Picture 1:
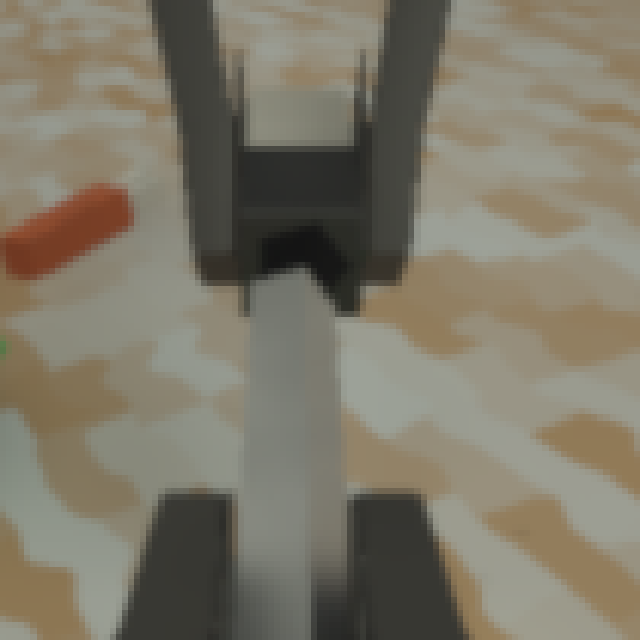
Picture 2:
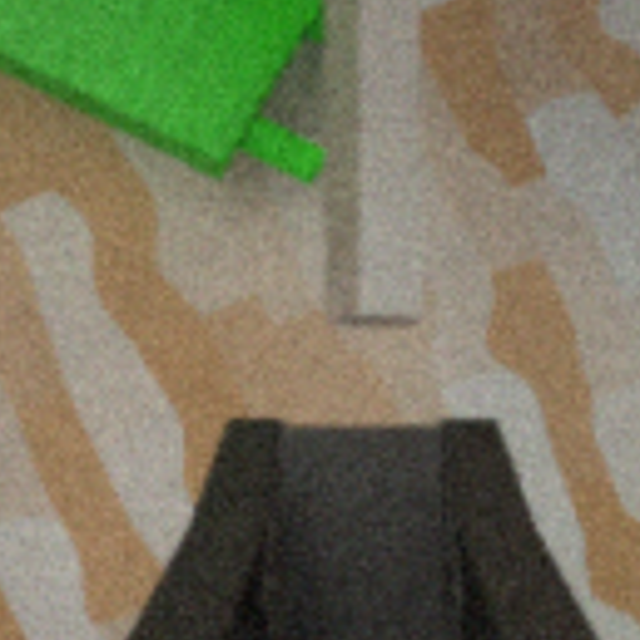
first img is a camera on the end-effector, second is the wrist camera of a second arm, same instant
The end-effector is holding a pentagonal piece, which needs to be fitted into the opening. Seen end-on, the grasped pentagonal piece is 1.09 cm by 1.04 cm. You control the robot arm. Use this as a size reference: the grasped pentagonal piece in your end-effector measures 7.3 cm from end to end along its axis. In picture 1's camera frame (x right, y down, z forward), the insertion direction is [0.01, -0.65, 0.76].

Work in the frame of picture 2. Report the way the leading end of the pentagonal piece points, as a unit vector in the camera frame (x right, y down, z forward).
[0.00, 1.00, 0.06]
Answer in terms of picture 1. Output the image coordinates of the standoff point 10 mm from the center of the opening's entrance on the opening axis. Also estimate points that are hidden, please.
(302, 298)
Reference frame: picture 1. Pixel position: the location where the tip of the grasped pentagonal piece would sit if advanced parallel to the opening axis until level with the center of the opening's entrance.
(289, 268)
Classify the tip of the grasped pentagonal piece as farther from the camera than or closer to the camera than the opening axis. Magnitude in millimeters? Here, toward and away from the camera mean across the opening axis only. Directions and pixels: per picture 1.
0.4 mm farther
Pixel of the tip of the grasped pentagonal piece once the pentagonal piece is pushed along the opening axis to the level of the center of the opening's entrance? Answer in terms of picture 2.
(377, 428)
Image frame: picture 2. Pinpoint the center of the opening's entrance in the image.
(362, 428)
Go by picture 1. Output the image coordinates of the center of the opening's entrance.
(301, 266)
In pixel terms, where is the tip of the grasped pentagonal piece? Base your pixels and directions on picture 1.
(289, 307)
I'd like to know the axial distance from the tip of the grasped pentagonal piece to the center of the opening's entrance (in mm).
11.8
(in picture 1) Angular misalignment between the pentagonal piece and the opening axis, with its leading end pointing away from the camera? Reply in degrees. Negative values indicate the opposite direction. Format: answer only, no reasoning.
0.0
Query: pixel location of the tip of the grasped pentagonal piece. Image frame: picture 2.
(376, 321)
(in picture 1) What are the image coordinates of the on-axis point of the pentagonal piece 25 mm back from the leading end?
(289, 408)
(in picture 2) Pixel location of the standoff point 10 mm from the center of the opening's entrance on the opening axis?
(362, 336)
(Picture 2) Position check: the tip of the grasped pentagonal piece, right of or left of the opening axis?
right
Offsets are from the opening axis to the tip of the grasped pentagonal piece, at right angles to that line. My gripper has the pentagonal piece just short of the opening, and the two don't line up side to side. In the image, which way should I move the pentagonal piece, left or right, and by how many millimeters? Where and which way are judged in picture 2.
Left, 1.6 mm
